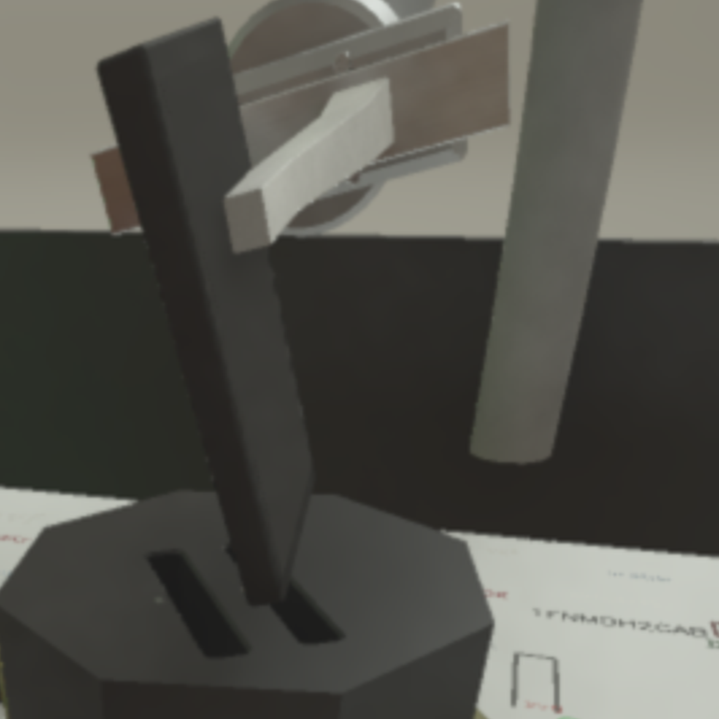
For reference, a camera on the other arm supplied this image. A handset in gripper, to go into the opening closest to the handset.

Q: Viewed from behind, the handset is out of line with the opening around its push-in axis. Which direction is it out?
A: Clockwise
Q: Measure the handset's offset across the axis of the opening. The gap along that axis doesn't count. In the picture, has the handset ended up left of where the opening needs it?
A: No
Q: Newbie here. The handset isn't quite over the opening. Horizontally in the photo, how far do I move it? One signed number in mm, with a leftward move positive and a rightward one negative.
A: +1 mm
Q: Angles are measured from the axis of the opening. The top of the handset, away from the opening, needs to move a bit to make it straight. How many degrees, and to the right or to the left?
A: 15.3° to the right
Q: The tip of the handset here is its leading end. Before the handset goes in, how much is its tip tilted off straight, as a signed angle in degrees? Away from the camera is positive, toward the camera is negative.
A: +6.1°
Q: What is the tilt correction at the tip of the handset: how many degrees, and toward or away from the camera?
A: 6.1° toward the camera
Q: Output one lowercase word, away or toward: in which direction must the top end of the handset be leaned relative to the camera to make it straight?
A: away
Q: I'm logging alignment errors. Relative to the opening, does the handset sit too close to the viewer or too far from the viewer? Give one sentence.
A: It sits too close to the viewer.
